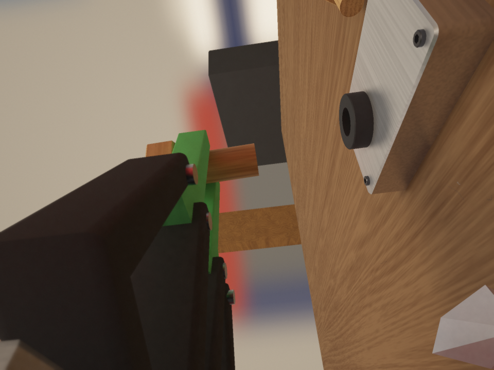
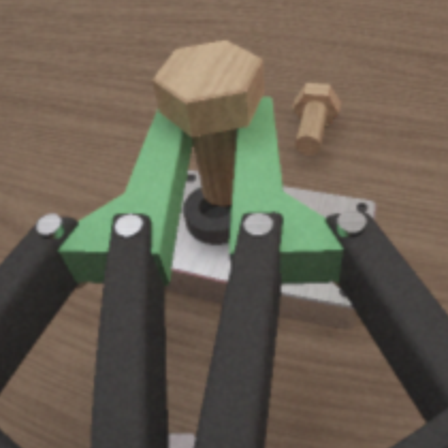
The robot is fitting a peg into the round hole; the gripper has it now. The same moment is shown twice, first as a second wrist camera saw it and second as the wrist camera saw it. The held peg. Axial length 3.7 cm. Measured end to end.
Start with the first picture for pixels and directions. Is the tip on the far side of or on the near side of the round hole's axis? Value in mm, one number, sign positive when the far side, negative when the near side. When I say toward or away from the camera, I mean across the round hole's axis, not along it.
-32.5

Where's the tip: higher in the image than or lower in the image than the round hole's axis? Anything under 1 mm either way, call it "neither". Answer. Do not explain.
Lower

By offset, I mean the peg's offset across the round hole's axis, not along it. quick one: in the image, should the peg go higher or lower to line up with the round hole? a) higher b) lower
a
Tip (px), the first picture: (256,159)
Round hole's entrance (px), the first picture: (346,122)
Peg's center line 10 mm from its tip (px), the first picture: (228,163)
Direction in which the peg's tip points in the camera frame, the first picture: [0.99, -0.15, -0.03]
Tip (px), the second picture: (224,188)
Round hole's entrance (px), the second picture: (216,205)
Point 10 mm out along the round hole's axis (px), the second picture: (212,186)
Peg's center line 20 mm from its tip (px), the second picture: (216,129)
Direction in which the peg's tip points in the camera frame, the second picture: [0.01, 0.73, 0.68]
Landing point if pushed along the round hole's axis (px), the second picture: (238,279)
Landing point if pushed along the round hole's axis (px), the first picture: (374,144)
